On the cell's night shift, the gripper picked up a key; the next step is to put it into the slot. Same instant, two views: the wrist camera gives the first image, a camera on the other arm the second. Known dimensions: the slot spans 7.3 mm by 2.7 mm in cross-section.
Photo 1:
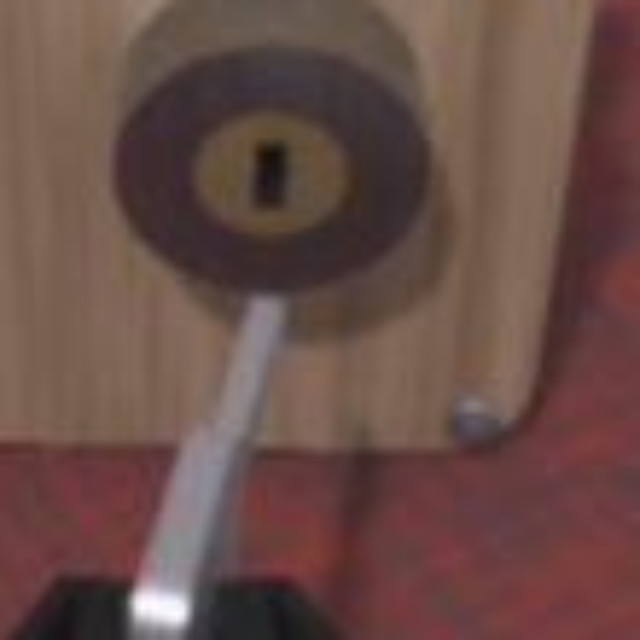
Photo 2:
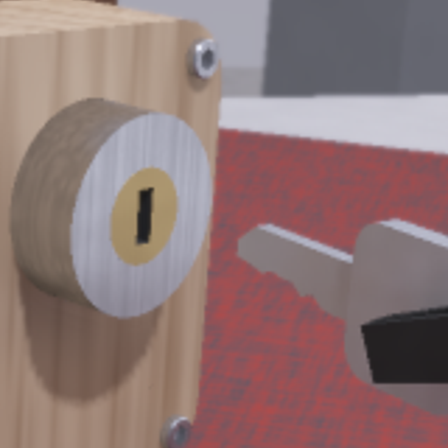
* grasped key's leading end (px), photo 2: (244, 246)
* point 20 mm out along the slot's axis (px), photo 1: (272, 339)
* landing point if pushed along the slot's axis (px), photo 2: (144, 217)
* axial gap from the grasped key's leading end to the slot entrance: 16 mm
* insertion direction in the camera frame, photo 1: [0.03, -0.65, 0.76]
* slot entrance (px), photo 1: (270, 175)
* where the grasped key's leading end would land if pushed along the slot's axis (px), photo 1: (271, 176)
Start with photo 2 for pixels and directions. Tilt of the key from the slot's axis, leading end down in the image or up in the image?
up
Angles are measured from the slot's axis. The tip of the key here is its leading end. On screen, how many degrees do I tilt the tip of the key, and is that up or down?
4°, down
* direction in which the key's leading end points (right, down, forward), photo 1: [0.23, -0.63, 0.74]
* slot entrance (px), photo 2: (144, 216)
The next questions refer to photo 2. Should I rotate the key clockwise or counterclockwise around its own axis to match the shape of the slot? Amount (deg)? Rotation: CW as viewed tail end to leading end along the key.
0°
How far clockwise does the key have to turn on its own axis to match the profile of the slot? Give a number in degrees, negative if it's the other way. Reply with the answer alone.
0
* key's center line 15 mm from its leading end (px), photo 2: (327, 279)
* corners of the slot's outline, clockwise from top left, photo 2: (138, 190), (153, 187), (149, 242), (135, 245)
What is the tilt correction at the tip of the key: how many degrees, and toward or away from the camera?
11° toward the camera
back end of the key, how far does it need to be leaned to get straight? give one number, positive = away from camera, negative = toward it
+11°
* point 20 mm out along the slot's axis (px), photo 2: (267, 252)
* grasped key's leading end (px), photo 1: (273, 308)
